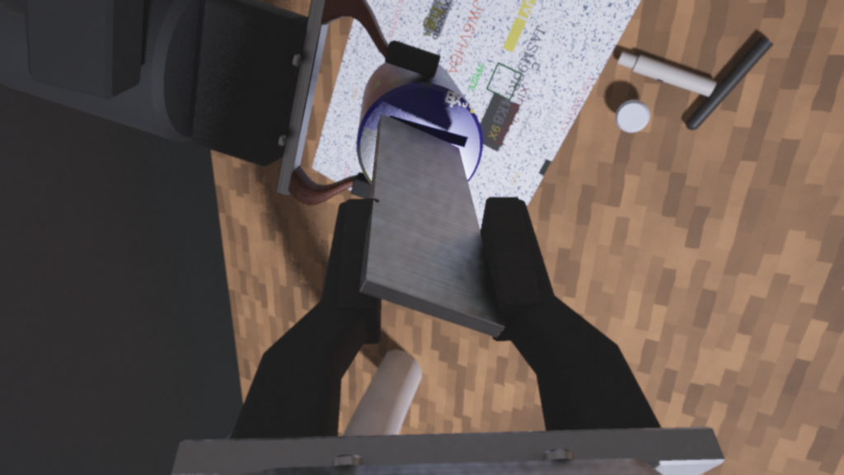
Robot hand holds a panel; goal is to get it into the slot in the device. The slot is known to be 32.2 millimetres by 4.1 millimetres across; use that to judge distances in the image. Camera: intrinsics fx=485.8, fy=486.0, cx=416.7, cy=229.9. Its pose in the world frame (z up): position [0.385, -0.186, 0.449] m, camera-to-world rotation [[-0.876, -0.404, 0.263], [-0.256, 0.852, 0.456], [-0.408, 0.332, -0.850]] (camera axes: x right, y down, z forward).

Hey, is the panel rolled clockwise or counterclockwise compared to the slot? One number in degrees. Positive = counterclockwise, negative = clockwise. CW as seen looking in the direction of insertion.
-8
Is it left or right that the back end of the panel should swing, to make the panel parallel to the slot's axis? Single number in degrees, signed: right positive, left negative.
3
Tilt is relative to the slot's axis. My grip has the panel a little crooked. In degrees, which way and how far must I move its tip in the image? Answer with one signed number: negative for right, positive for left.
3°
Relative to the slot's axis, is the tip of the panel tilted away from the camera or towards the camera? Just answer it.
Towards
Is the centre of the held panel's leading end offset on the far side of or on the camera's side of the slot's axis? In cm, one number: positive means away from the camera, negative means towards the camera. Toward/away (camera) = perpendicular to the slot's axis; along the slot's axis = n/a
-0.36
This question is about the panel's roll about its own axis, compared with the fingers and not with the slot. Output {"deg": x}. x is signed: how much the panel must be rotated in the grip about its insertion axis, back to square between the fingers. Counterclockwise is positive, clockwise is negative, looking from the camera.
{"deg": 25}
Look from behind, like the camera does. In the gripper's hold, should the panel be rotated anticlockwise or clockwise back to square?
It should be rotated anticlockwise by 25 degrees.
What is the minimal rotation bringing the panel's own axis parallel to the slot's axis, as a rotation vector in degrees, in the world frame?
[4, -1, 2]
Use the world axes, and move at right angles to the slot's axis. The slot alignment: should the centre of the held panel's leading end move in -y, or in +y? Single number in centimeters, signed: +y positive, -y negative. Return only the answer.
0.14
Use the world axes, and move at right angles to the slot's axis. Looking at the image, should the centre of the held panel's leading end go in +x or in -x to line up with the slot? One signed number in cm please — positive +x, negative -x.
-0.43
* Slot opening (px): (428, 131)
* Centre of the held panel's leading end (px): (419, 135)
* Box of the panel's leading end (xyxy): [378, 113, 459, 155]
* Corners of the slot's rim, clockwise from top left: (390, 115), (467, 137), (464, 147), (387, 125)
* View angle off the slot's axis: 17°
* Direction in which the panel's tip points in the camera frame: [-0.03, -0.54, 0.84]
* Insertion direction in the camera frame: [-0.07, -0.47, 0.88]
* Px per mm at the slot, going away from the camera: 2.4
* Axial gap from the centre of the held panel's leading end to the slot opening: 1.27 cm
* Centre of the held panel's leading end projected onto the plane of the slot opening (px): (417, 125)
